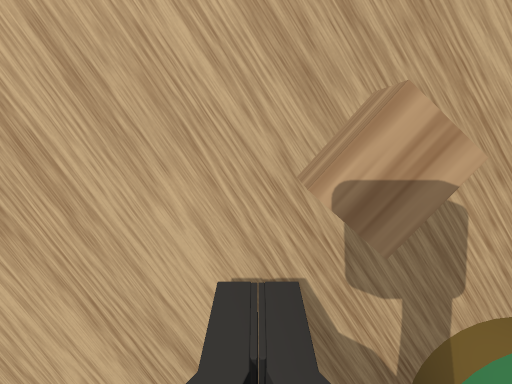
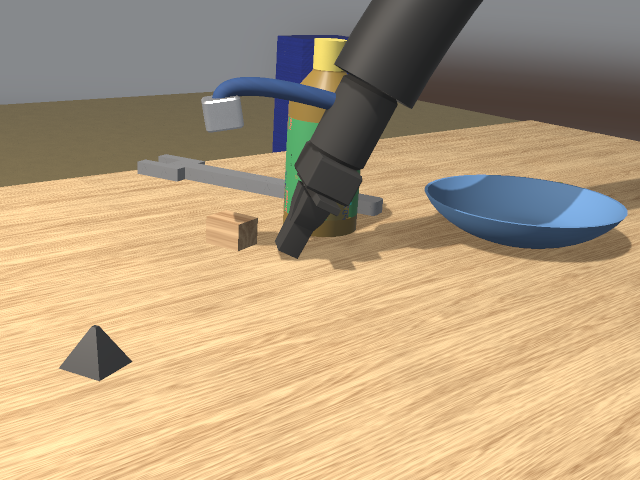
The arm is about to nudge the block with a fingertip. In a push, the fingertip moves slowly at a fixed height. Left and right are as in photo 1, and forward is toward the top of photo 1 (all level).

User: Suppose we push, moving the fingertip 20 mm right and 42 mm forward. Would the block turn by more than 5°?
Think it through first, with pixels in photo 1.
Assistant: The push goes from [258, 300] to [328, 164].
In photo 1, it goes mostly up.
The center of mass is at [379, 168]. Projected to the push's height, it's at [372, 166].
The push's line passes left of the center of mass.
Pushing up, left of the center of mass, turns it clockwise.
Answer: Yes.
